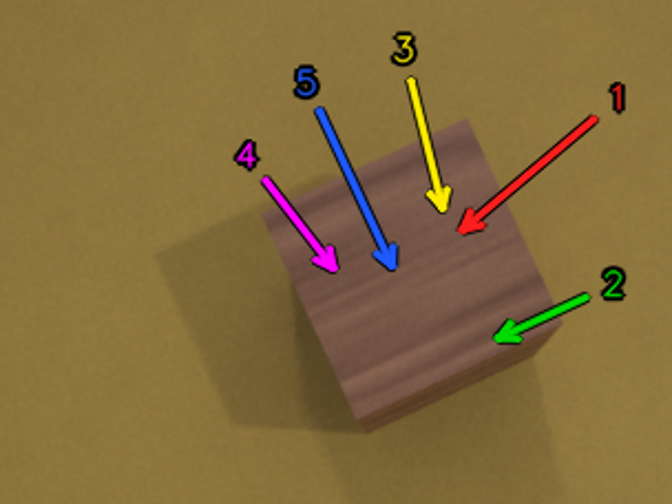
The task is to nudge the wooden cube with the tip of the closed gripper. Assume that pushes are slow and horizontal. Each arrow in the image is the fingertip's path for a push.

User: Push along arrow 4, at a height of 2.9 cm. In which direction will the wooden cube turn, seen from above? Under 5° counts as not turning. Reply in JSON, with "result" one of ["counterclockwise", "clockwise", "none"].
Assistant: {"result": "counterclockwise"}
